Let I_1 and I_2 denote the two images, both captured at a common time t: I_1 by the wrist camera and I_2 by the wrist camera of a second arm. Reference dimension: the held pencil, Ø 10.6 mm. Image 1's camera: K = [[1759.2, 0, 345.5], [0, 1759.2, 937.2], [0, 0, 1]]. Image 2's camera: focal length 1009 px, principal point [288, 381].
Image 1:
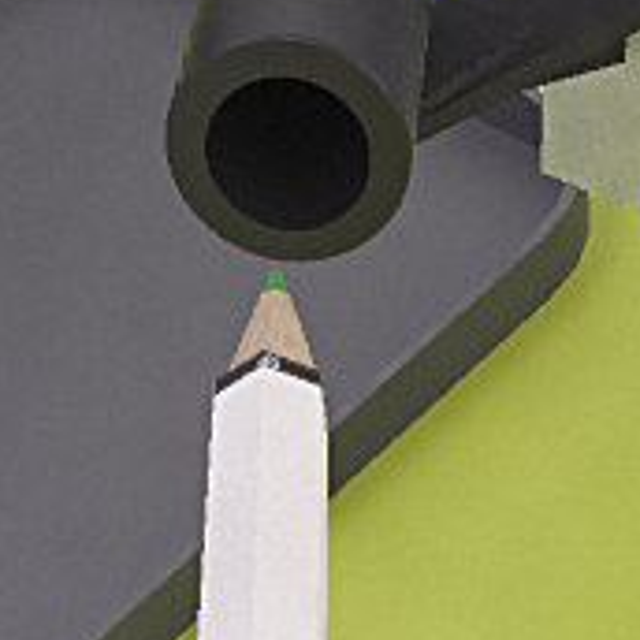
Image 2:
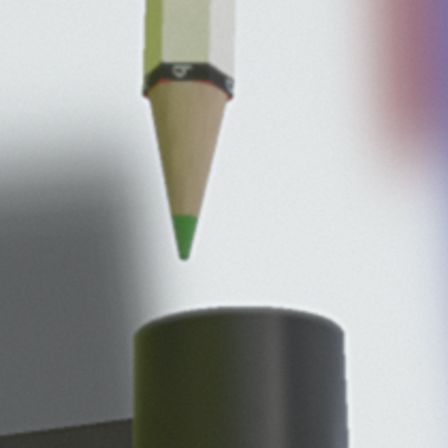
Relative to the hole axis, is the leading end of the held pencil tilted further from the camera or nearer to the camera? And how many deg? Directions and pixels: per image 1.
Further, 4°
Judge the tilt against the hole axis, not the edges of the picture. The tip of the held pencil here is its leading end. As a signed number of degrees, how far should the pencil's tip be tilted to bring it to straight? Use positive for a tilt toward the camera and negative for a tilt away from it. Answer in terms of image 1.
+4°
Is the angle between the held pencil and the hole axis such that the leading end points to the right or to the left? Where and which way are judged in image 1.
Left
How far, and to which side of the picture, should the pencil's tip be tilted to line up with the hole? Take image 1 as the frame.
5° to the right
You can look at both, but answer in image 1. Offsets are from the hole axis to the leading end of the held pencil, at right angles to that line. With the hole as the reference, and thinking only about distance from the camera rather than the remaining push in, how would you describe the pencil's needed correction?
Closer to the camera
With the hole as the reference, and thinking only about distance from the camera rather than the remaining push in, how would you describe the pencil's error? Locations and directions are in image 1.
Further from the camera than the target
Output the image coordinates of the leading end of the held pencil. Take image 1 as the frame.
[276, 275]
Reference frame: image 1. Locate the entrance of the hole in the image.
[287, 156]
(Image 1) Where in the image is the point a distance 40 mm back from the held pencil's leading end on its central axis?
[266, 566]
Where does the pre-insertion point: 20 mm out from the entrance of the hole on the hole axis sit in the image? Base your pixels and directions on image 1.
[261, 291]
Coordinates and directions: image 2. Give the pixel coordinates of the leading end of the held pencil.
[184, 259]
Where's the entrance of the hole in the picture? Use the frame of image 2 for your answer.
[239, 335]
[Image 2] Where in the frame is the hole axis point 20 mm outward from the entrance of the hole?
[236, 165]
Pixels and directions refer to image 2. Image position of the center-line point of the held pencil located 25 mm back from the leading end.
[189, 46]
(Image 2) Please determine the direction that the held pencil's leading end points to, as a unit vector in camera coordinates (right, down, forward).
[-0.01, 0.99, -0.11]
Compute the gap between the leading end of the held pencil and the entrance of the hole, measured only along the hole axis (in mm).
9 mm
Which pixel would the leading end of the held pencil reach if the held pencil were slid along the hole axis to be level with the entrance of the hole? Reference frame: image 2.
[184, 338]
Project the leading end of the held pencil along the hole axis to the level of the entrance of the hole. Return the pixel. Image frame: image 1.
[287, 215]
